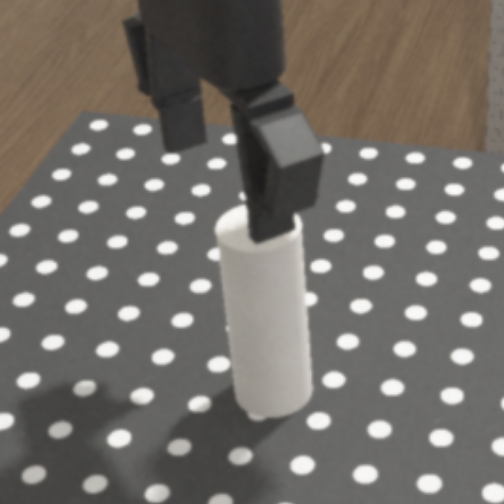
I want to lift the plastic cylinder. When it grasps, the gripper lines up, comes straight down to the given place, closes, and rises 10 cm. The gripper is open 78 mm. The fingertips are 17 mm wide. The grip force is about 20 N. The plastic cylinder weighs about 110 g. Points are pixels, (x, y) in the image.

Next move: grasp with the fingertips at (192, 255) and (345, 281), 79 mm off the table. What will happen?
It's held firmly, and lifts cleanly.
